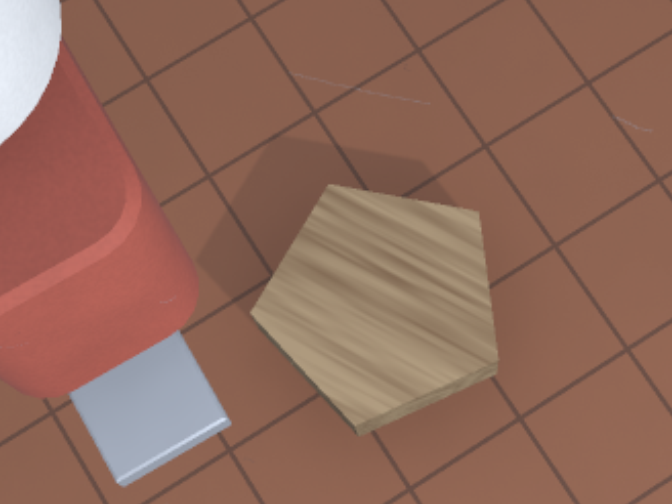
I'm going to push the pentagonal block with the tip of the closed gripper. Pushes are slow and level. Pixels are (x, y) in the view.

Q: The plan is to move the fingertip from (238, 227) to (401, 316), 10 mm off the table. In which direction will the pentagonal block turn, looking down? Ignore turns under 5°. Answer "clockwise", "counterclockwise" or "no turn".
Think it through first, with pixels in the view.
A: In the view, it goes mostly right.
The center of mass is at (383, 305).
The push's line passes through the center of mass.
Pushing right, through the center of mass, slides it with almost no turn.
Answer: no turn
